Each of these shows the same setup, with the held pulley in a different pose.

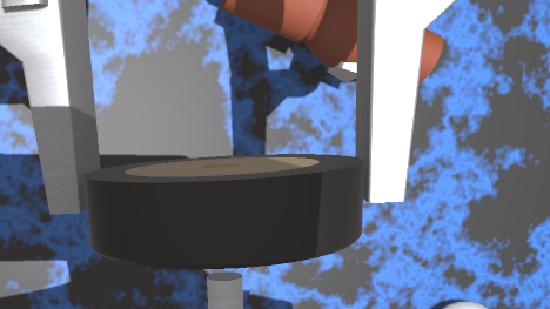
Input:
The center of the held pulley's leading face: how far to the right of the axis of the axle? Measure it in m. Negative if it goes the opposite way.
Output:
0.0000
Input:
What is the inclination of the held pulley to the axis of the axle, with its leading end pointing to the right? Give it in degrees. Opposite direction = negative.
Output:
0
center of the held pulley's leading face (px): (223, 237)

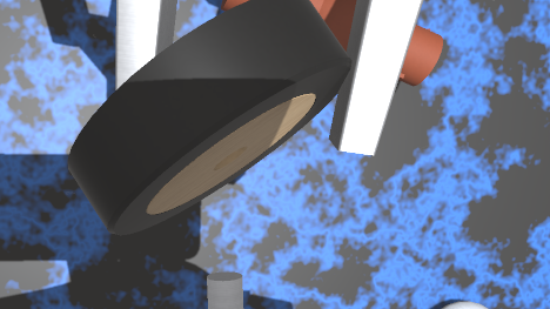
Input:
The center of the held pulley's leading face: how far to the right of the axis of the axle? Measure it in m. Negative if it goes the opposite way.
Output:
0.0017
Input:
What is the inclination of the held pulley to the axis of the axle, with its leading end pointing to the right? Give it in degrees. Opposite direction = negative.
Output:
31
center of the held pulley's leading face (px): (230, 158)

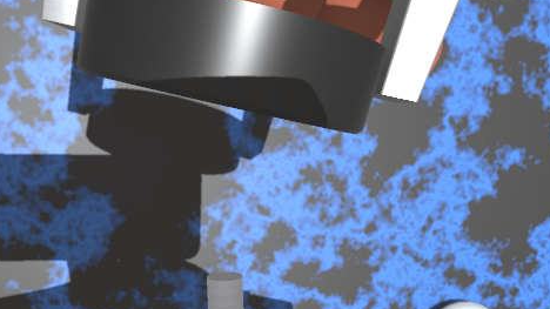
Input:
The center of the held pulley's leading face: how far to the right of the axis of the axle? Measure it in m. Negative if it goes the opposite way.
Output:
-0.0001
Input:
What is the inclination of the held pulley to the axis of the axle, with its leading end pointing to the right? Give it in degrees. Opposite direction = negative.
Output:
-16
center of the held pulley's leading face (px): (217, 102)

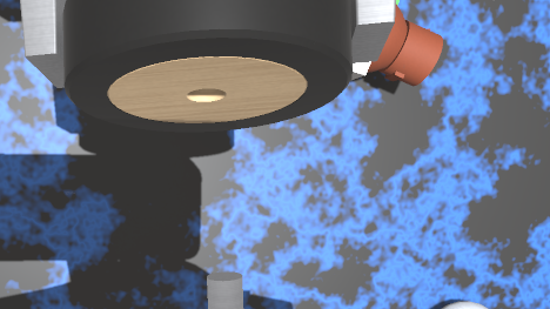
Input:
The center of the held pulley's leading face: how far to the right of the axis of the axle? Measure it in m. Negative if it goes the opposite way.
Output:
-0.0019
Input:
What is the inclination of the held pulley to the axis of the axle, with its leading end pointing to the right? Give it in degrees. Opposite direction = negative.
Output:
-1
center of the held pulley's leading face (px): (206, 95)

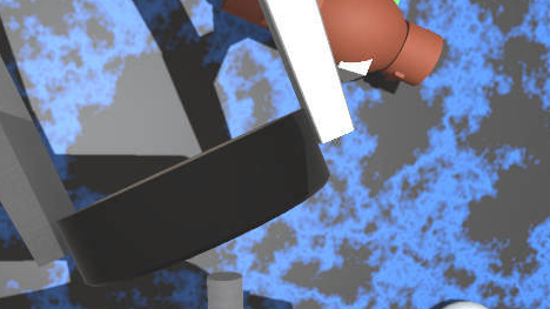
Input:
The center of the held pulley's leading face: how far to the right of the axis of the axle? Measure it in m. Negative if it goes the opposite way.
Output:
-0.0031
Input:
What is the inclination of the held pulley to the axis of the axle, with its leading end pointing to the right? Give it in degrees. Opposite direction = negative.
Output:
21
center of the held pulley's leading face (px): (205, 229)

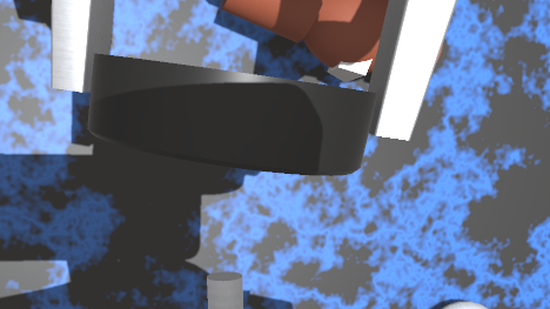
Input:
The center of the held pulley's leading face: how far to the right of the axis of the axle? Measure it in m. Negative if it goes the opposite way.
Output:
0.0003
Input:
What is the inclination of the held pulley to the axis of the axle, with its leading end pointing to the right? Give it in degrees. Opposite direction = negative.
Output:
-11
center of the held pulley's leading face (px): (221, 148)

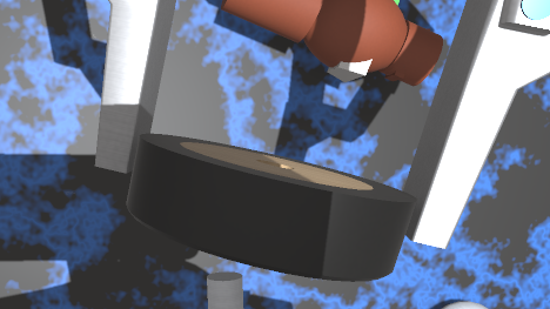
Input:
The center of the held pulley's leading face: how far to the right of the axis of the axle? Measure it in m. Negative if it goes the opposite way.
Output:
0.0059
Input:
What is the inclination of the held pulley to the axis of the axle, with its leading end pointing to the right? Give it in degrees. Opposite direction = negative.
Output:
-16
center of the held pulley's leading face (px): (256, 234)
